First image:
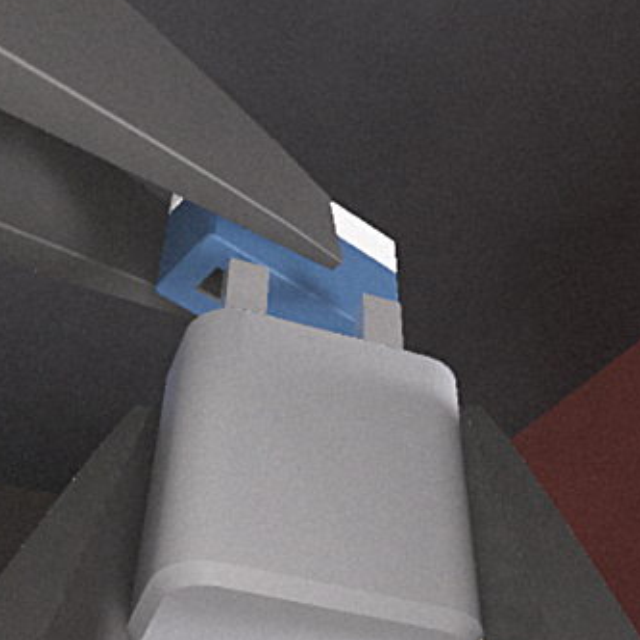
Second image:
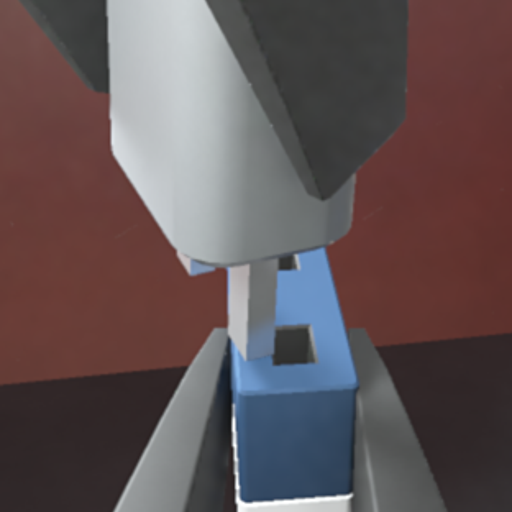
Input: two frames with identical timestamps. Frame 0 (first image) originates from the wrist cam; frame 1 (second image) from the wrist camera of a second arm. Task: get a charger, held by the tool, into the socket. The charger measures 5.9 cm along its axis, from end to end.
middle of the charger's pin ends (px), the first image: (312, 286)
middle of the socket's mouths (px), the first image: (281, 321)
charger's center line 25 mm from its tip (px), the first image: (309, 414)
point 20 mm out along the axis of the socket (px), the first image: (277, 417)
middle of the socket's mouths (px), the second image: (285, 296)
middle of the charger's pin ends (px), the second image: (221, 303)
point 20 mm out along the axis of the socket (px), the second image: (286, 177)
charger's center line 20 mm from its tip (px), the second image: (223, 180)
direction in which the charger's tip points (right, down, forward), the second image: [-0.06, 0.92, 0.39]
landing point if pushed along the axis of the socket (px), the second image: (221, 304)
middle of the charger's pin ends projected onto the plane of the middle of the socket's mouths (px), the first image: (312, 285)

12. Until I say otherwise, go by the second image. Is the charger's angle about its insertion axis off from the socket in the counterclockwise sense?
Yes.

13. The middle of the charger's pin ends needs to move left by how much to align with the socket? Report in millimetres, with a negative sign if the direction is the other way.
-9.4

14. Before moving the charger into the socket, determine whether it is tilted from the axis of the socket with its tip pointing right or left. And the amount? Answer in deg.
2.1° left

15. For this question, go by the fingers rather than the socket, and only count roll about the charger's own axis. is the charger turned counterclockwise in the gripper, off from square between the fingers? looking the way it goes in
no

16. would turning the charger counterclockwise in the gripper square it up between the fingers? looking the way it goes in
yes

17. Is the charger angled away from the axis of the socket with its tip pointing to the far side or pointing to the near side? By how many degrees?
1.2° to the near side

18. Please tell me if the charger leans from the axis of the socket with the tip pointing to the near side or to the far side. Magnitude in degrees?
1.2° to the near side

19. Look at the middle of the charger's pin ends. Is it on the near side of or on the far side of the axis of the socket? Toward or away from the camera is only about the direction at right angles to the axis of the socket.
near side

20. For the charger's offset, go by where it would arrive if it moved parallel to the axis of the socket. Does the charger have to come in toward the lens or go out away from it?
out
